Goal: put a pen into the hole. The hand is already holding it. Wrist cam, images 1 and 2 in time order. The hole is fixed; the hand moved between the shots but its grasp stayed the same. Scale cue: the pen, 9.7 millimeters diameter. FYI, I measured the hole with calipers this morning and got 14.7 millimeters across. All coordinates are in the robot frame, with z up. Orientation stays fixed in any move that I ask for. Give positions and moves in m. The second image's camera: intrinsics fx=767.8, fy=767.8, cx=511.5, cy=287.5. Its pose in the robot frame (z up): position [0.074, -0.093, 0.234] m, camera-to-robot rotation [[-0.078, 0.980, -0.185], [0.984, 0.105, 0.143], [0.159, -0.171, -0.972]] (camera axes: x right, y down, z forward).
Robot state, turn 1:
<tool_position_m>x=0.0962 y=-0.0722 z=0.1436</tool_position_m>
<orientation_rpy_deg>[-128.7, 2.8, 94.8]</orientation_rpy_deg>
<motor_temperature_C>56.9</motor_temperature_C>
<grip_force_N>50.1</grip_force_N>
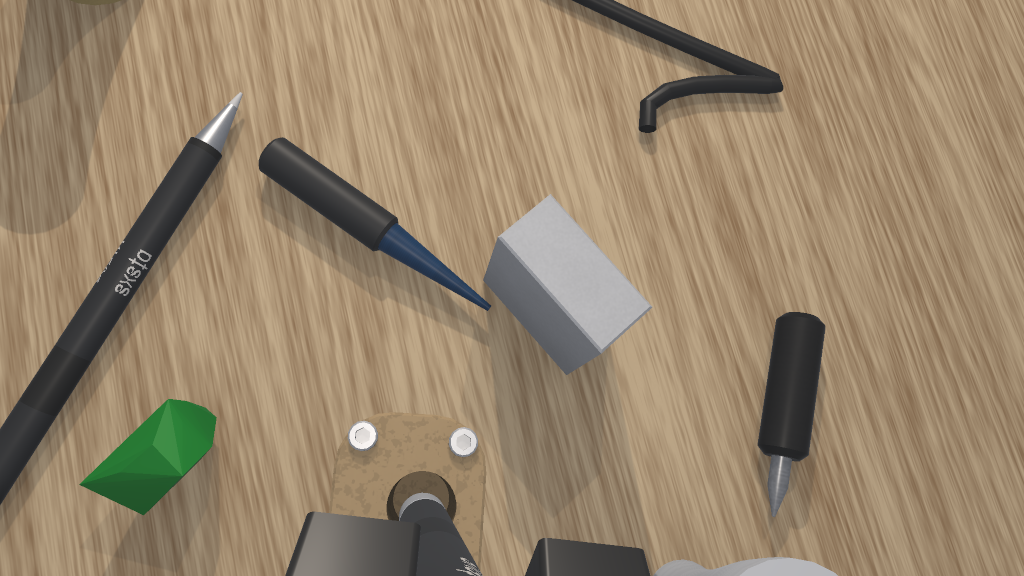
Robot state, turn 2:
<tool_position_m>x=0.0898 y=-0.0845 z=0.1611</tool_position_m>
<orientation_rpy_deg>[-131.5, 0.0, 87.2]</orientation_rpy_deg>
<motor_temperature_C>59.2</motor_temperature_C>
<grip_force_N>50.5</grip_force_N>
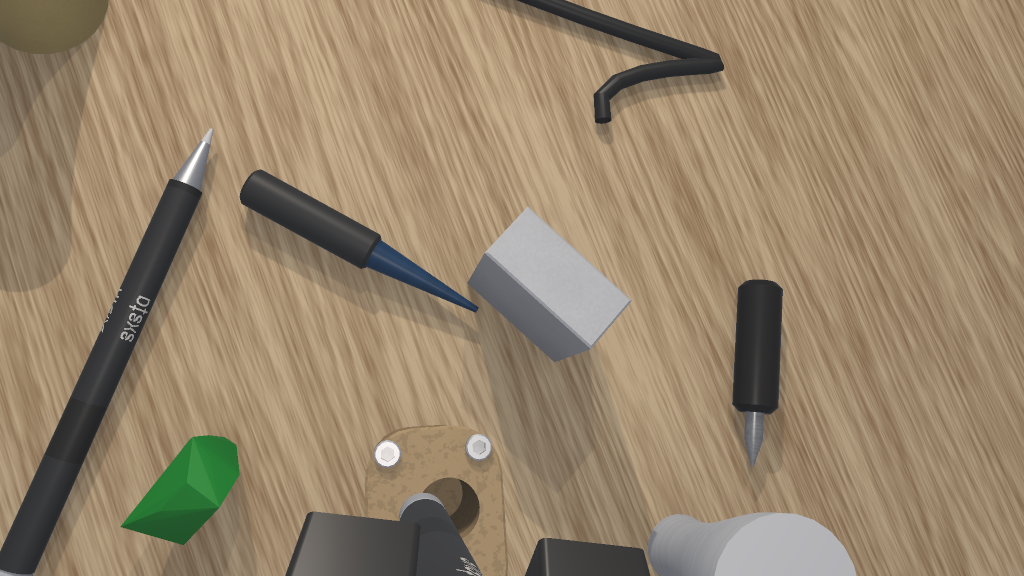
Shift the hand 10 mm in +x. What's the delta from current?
x=0.0100 y=0.0000 z=0.0000
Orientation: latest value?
[-131.5, 0.0, 87.2]
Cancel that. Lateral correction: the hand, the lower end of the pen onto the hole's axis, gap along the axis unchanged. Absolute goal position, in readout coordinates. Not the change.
x=0.0901 y=-0.0775 z=0.1611
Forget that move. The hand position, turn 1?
x=0.0962 y=-0.0722 z=0.1436
